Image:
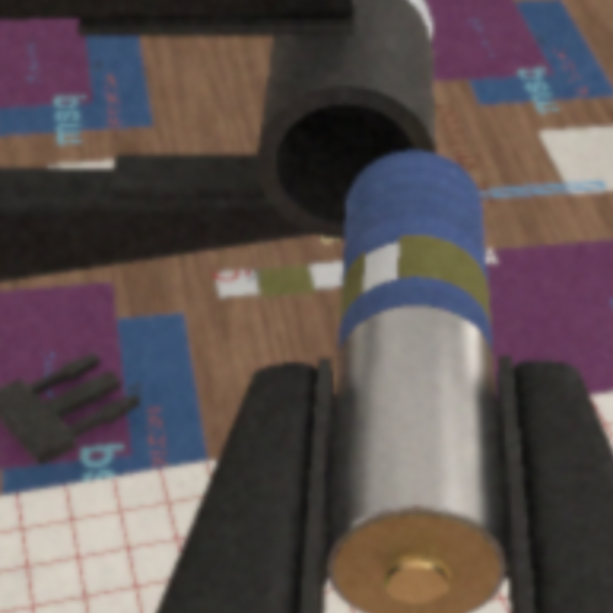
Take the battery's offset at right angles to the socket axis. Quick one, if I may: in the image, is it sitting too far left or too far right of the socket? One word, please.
right
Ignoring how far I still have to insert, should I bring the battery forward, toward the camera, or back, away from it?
I should bring it forward.
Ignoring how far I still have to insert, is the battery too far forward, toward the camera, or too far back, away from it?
It's too far back.
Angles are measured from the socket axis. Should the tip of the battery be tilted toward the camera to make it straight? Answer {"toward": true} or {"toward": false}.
{"toward": true}
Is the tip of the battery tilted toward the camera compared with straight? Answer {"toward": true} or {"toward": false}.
{"toward": false}
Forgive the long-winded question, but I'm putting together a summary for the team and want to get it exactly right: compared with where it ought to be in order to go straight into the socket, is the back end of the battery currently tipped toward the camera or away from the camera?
Toward
